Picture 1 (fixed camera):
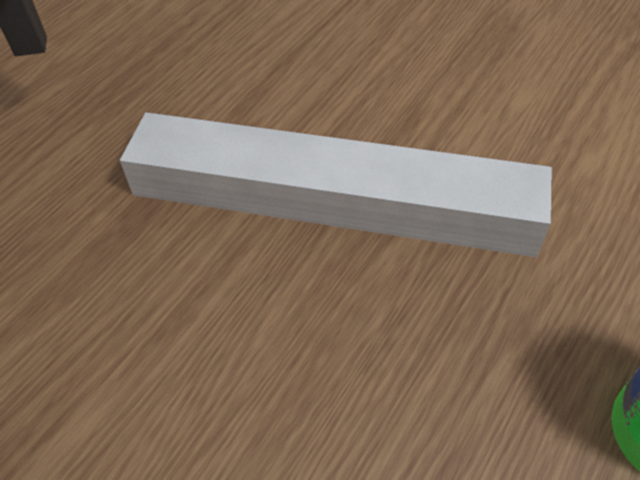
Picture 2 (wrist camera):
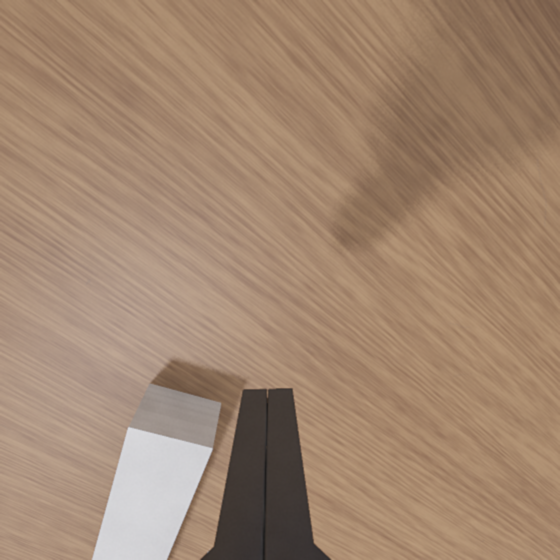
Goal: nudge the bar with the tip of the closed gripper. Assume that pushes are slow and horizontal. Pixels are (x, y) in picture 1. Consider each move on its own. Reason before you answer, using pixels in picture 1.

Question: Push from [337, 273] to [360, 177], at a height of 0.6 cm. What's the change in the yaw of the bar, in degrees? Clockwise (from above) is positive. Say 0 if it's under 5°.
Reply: Center of mass: [332, 181]
Looking along the push, its line passes 1.3 cm right of the center of mass.
Pushing on the right turns it counterclockwise.
Answer: -21

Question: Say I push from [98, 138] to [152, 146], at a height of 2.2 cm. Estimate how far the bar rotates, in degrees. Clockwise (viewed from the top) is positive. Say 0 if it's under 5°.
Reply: Center of mass: [332, 181]
The line of the push goes through the center of mass.
That leaves almost no lever to turn it.
Answer: 0

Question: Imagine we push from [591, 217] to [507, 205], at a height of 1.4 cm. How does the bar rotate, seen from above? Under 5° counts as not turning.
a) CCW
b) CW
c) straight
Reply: Center of mass: [332, 181]
Looking along the push, its line passes 0.1 cm right of the center of mass.
That leaves almost no lever to turn it.
Answer: c
